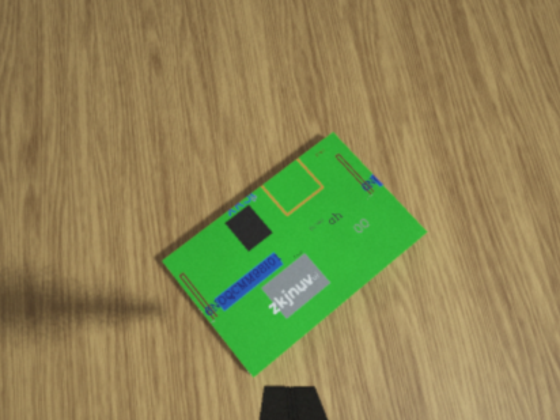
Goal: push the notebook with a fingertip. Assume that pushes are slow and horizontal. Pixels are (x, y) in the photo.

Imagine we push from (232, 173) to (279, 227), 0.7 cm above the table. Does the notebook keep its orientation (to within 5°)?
Yes
